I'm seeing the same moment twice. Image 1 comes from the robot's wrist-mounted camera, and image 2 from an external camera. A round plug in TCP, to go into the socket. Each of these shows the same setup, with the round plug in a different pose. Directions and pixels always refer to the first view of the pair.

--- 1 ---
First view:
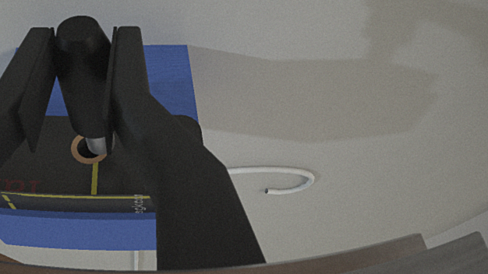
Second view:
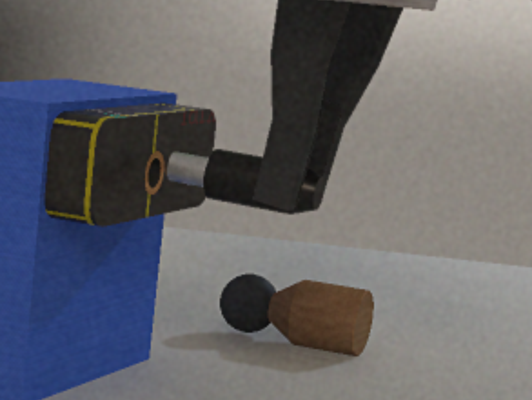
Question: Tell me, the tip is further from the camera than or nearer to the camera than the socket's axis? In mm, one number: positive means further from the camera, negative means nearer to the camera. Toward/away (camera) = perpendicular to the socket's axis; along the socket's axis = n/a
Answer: -4.4
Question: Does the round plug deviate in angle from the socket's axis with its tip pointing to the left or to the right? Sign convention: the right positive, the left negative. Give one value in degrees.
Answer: 2
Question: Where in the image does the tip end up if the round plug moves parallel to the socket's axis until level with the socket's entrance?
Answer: (103, 156)

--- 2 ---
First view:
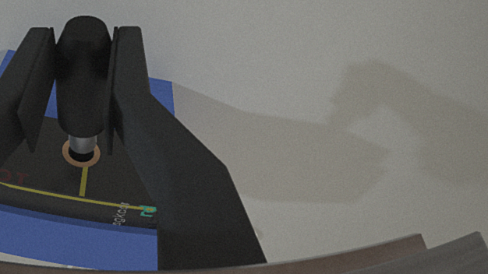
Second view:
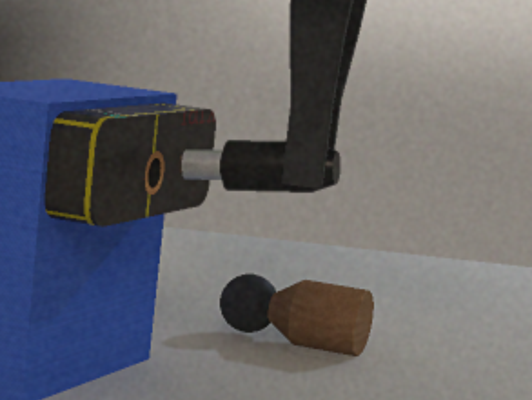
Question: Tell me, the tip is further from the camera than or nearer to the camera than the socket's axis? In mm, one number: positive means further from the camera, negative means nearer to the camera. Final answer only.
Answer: -3.7
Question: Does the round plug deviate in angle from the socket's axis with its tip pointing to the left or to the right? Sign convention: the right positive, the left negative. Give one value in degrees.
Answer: 6
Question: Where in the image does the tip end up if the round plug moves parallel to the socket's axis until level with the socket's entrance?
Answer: (79, 160)

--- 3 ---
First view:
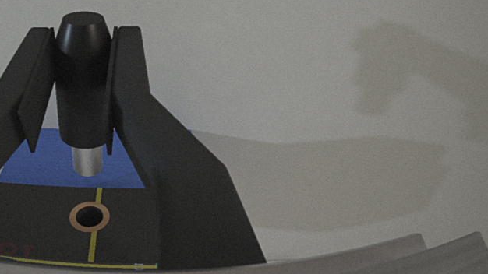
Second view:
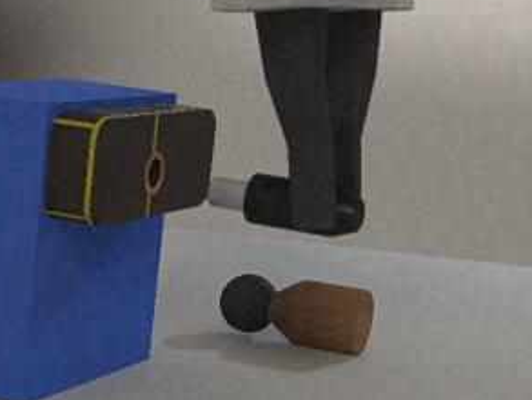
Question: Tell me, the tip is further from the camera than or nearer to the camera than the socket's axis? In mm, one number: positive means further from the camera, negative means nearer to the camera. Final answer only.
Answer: 2.1
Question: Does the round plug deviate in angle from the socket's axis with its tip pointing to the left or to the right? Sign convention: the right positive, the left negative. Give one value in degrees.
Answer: -3
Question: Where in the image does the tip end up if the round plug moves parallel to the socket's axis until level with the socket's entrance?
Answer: (93, 210)

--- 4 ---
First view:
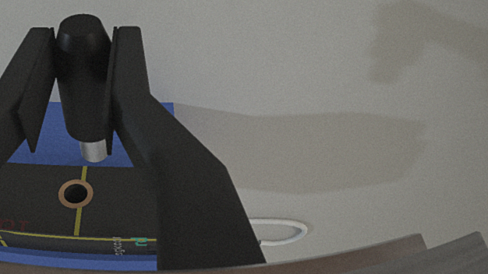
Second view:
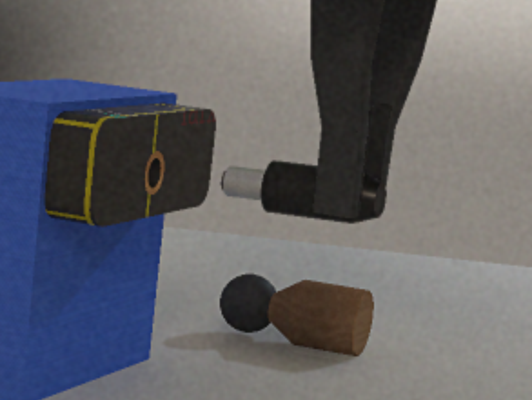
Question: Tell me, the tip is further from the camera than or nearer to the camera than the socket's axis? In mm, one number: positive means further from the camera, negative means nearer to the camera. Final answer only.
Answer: -5.1
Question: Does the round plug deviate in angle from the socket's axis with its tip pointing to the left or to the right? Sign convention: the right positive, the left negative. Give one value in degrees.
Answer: 0
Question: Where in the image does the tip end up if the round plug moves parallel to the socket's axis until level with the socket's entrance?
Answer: (102, 200)
